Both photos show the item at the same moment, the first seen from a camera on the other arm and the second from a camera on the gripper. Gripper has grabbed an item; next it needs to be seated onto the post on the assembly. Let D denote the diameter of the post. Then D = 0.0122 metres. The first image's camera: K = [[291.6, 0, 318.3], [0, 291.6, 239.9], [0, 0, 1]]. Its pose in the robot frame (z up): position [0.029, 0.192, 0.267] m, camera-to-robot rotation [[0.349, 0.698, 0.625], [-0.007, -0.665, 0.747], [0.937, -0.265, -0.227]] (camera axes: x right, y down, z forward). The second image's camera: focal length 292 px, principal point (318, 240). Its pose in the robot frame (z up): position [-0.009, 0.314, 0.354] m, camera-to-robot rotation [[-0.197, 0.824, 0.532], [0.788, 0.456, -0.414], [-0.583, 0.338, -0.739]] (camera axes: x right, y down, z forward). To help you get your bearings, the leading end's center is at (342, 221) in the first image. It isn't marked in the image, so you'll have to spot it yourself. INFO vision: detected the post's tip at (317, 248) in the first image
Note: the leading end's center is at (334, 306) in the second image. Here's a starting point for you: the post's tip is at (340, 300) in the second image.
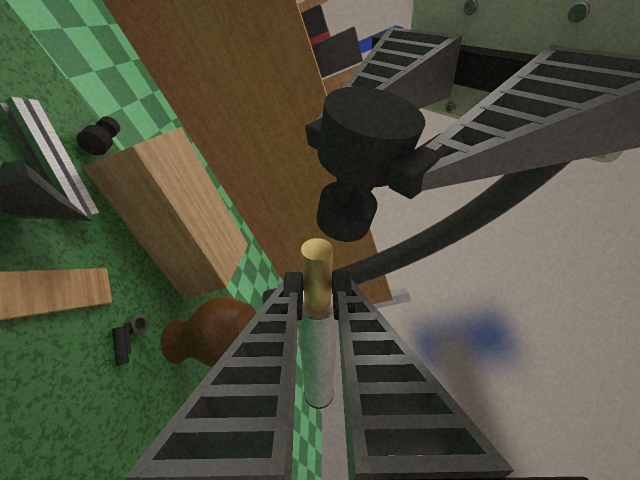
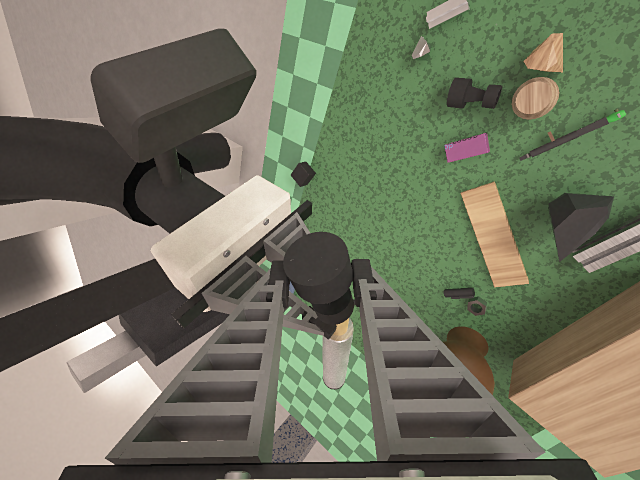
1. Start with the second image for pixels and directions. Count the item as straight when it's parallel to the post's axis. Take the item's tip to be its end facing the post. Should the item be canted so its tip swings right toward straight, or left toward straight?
Left

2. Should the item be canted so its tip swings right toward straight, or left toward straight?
Left

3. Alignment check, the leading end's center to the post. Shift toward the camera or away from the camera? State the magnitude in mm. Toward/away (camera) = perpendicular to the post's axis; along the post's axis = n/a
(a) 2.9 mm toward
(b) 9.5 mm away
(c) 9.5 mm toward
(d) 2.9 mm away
b

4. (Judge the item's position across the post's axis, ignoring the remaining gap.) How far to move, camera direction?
9.5 mm away from the camera.

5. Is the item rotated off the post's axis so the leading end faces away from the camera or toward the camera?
away
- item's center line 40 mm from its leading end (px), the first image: (373, 116)
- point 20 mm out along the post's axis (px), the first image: (316, 205)
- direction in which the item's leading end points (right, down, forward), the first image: [-0.13, 0.63, 0.77]
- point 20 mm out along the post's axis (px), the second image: (341, 280)
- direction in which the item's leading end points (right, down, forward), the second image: [0.22, 0.63, 0.74]
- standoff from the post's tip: 11.0 mm
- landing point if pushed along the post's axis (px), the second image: (333, 316)
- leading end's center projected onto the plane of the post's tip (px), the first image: (341, 243)

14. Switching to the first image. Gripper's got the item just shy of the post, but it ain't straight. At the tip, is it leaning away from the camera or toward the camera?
Away

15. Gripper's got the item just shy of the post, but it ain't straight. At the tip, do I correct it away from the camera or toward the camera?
Toward

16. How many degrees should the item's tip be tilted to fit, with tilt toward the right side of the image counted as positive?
8°

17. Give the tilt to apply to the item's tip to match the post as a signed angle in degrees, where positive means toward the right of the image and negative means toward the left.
+8°
